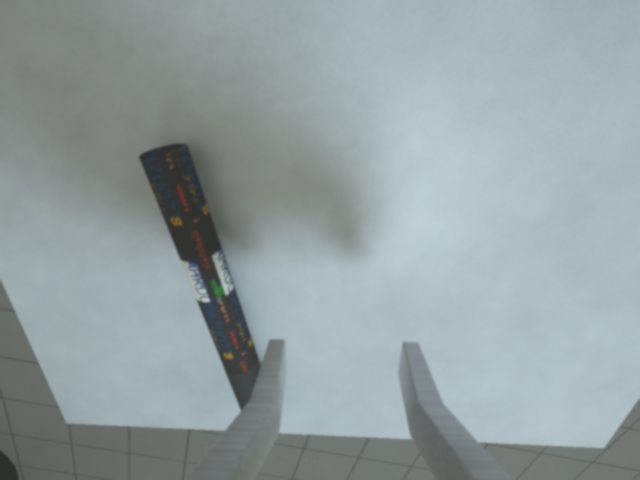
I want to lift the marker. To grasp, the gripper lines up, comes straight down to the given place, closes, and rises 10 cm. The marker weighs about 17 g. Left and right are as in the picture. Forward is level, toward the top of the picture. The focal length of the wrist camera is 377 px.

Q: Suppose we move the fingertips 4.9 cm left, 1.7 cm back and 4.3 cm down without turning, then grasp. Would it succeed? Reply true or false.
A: true
